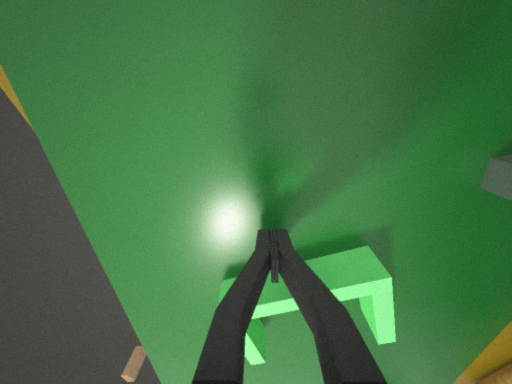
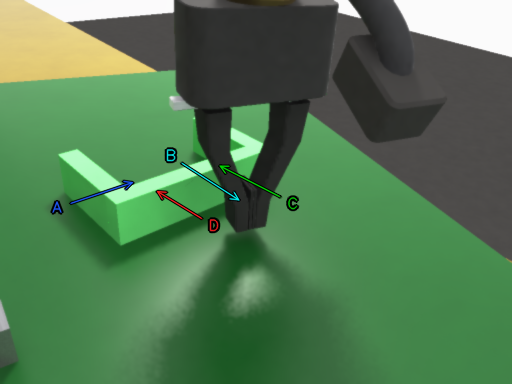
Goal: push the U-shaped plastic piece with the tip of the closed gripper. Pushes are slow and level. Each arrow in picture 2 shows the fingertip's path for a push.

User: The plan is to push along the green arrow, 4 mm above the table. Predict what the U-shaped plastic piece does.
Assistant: It slides, and turns counterclockwise by about 30° (seen from above).
